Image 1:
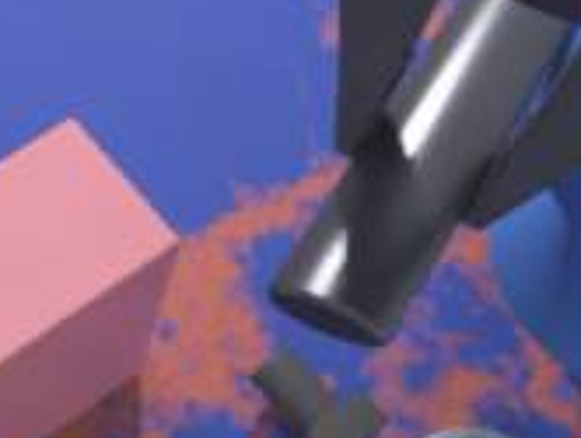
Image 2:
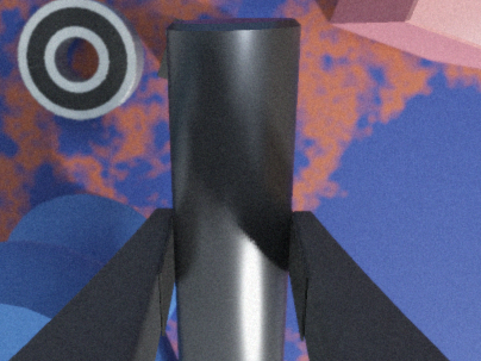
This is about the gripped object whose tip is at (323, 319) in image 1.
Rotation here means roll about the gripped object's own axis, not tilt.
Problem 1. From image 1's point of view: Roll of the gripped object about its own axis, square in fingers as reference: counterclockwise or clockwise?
Counterclockwise

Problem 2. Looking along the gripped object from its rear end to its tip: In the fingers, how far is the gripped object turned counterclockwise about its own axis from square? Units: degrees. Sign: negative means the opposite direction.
-14

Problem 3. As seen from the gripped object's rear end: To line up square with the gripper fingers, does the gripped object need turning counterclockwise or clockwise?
Counterclockwise

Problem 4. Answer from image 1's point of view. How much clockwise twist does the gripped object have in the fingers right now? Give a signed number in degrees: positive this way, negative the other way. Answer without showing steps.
-14
